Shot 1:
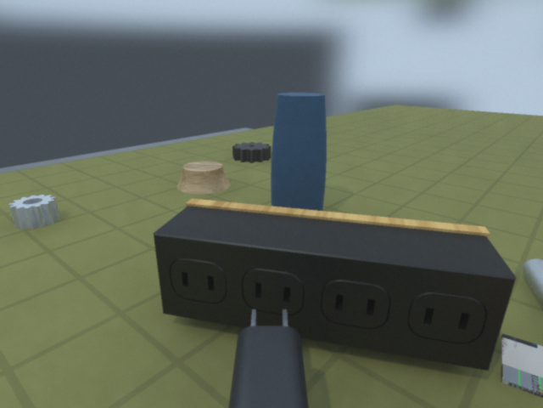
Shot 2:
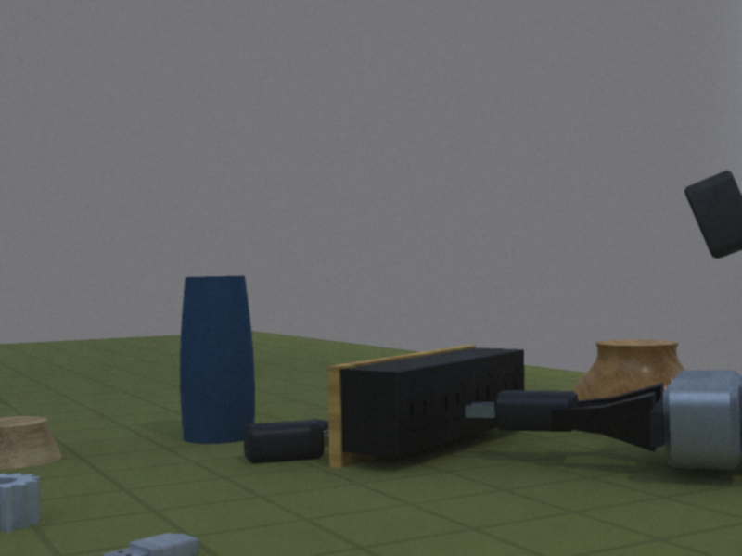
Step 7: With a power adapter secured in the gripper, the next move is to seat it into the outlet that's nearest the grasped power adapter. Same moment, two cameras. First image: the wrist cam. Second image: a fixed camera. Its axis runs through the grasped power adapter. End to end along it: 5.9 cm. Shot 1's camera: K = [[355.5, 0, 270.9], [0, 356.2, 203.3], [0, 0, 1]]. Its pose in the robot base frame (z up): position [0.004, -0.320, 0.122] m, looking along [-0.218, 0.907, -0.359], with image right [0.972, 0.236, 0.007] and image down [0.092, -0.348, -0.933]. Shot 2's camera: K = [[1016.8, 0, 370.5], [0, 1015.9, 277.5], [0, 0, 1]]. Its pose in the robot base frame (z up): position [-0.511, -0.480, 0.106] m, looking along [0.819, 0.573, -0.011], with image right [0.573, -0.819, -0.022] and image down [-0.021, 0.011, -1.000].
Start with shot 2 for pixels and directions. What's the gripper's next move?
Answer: Tilt the power adapter's rear end 3.1 degrees down in the image and 13.3 degrees towards the camera, pivoting on its leading end. Move the power adapter 4 mm up in the image and 2 mm towards the camera. Then push it straight in.
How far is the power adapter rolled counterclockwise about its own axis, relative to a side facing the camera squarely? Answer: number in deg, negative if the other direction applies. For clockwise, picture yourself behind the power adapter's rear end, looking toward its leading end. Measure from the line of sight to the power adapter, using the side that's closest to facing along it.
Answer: 8.0
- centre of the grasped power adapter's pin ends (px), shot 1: (269, 315)
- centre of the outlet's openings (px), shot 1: (272, 292)
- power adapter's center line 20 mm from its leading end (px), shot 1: (269, 350)
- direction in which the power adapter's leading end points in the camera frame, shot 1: [0.00, -0.34, 0.94]
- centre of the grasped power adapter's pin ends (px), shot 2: (468, 409)
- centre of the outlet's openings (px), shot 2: (452, 401)
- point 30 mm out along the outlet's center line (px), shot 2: (500, 404)
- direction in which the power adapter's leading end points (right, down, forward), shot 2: [-0.93, 0.03, 0.36]
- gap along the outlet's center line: 10 mm
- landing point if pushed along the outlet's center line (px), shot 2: (453, 408)
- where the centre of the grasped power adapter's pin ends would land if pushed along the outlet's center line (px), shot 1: (274, 301)
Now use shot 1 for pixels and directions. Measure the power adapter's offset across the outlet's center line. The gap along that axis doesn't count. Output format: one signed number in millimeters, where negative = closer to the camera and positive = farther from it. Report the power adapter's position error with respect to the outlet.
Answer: 4
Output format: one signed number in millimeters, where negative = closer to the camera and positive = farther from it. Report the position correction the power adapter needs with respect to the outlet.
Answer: -4
